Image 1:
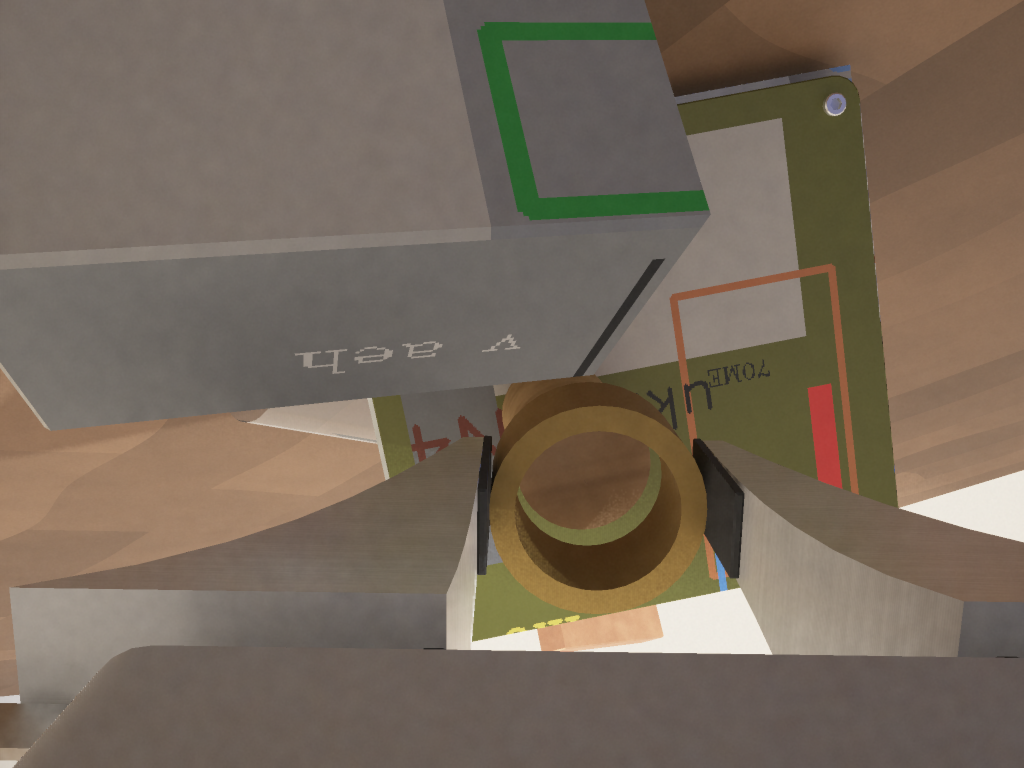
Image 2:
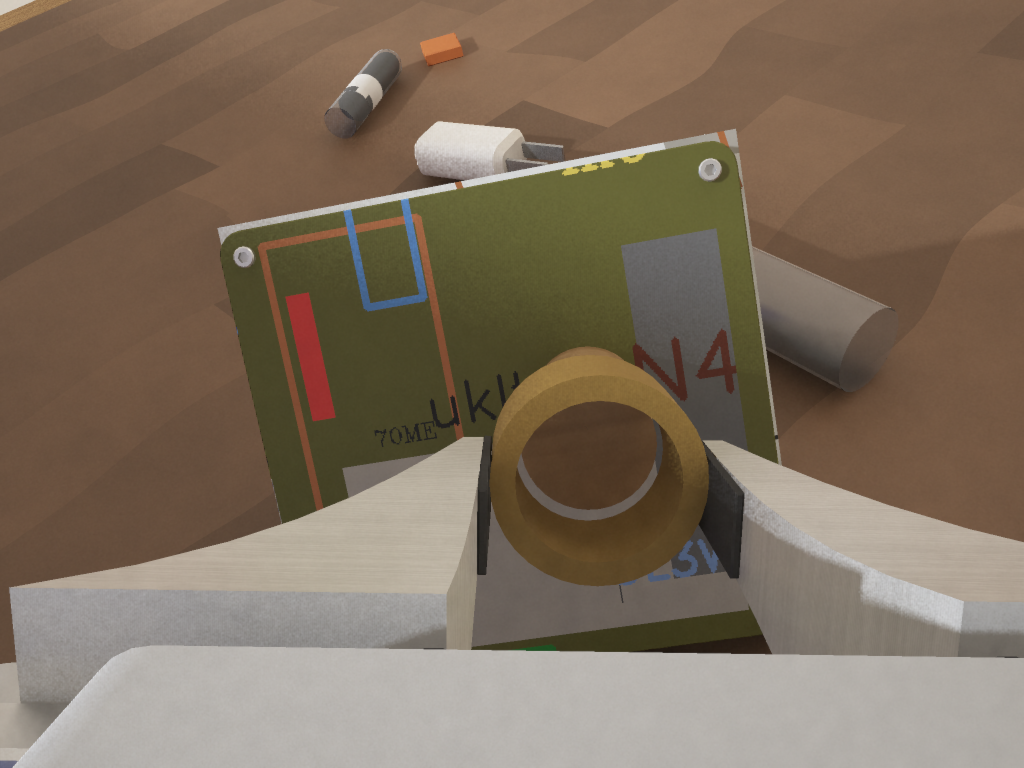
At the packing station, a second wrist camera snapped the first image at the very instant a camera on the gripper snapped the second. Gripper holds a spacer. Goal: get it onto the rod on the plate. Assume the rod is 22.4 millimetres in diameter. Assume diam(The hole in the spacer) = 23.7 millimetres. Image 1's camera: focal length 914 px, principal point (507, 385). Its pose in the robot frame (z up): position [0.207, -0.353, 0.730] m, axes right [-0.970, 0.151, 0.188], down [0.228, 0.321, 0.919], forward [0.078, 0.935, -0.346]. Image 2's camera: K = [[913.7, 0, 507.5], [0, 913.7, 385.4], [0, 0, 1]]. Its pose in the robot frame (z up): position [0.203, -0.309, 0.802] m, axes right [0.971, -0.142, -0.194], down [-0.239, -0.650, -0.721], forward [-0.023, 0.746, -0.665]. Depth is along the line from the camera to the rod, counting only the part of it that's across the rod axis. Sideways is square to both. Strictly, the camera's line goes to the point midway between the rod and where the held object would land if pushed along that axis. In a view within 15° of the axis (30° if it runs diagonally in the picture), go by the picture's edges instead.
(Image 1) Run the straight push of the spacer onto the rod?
No. Tilt the spacer's tail end 3° right and 3° to the far side, pivoting on its leading end. Then slide it straight on.
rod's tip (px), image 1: (583, 465)
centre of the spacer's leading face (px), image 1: (587, 475)
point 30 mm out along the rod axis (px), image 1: (617, 530)
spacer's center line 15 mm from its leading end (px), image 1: (596, 505)
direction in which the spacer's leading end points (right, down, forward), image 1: [0.01, -0.19, 0.98]
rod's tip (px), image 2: (588, 444)
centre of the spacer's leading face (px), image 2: (588, 450)
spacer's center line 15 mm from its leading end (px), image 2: (597, 477)
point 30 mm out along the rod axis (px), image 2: (589, 499)
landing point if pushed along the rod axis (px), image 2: (588, 442)
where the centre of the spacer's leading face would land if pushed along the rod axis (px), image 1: (583, 467)

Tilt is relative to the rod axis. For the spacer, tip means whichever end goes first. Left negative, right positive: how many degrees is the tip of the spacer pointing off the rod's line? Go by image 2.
-4°
